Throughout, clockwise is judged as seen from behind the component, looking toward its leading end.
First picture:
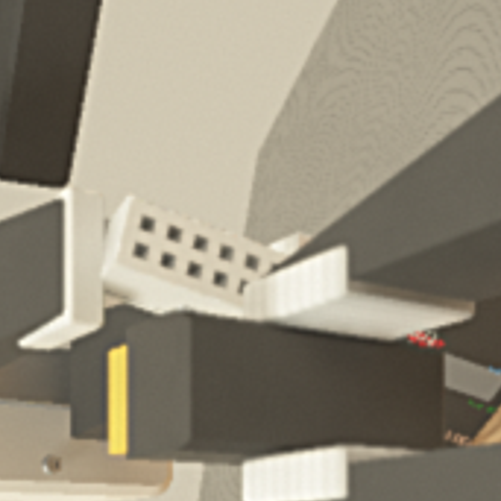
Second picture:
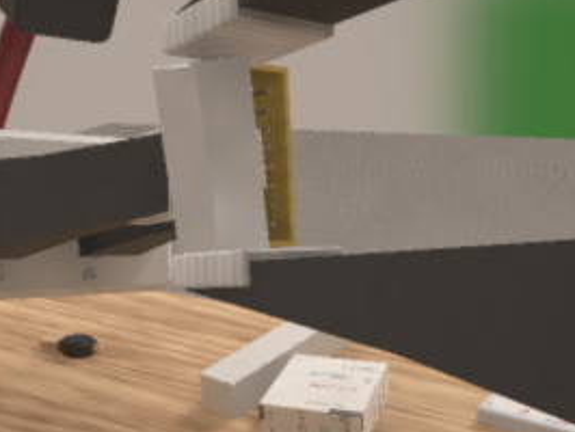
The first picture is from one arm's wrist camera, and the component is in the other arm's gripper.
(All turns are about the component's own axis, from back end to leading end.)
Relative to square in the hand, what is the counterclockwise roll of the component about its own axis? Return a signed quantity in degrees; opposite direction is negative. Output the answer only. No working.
13.5

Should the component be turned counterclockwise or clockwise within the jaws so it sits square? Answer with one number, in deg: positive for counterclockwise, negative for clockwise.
-13.5
